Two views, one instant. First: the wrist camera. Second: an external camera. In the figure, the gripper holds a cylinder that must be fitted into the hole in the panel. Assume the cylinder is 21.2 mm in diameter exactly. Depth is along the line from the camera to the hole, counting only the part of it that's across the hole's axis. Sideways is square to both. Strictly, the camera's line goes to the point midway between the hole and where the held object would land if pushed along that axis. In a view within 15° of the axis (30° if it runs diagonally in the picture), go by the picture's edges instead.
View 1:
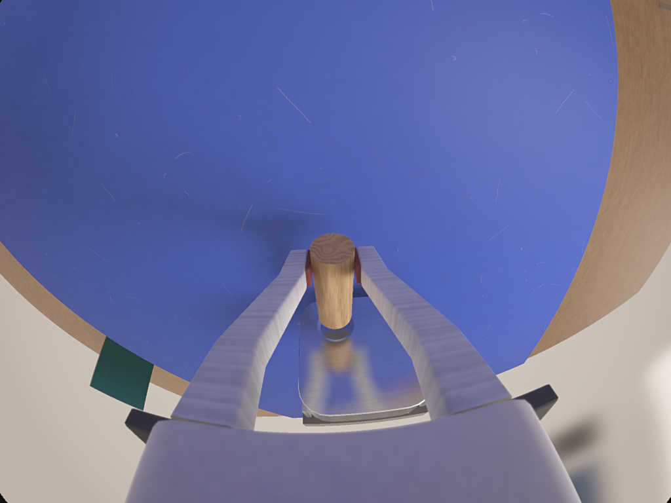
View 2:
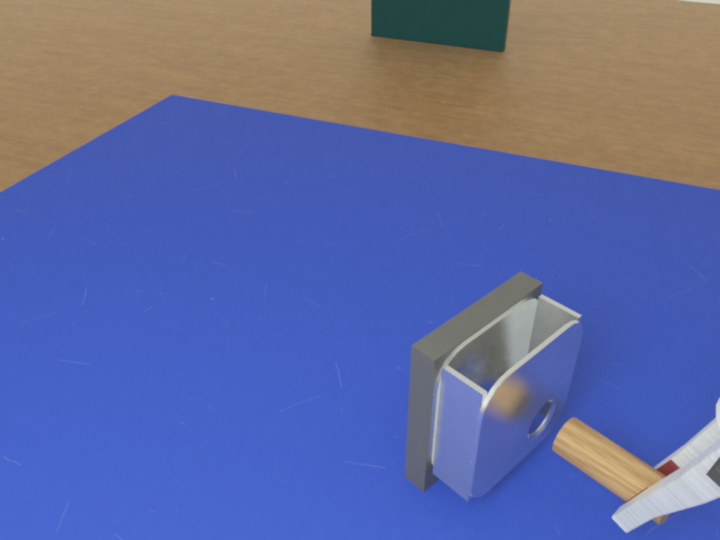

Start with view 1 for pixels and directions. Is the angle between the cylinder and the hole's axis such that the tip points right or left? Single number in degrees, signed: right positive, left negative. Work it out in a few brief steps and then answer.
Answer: Tip at [334, 314]
50 mm back along its center line: [332, 261]
If it were straight, that would be at [331, 261]
The difference has a component of 1.1 px right
At about 2.03 px/mm, that's 1.1 / 2.03 = 0.5 mm
Its tail end leans asin(0.5 / 50) = 1° that way, so its tip points left
=> -1

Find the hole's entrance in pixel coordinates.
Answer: [335, 325]

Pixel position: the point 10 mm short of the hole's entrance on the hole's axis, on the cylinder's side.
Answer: [335, 317]

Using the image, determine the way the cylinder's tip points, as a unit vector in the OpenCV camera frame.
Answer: [0.02, 0.72, 0.69]

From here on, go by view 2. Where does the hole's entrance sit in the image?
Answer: [541, 419]

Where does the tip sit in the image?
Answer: [564, 434]

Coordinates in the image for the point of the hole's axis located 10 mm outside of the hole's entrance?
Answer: [557, 430]

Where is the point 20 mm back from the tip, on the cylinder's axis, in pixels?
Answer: [598, 456]

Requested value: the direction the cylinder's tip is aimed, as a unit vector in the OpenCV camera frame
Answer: [-0.68, -0.43, 0.60]

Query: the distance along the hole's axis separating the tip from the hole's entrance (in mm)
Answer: 14.0

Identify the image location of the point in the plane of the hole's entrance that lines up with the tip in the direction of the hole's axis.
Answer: [542, 419]

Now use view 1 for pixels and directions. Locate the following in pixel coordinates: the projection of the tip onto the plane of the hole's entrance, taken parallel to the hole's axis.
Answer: [335, 325]

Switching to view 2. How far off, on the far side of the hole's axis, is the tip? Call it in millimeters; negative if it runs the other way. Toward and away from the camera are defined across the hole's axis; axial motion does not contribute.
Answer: 0.1
